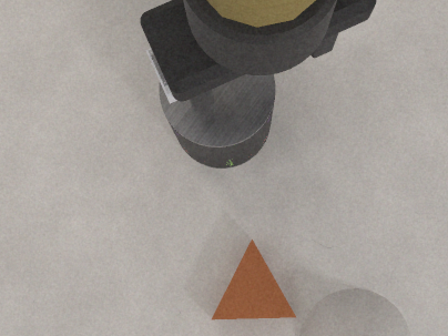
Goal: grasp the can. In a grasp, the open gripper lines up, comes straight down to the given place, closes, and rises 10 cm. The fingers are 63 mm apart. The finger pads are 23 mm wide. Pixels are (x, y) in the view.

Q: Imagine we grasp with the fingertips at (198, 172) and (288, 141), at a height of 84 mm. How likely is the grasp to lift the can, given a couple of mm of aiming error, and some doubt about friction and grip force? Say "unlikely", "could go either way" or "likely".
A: unlikely
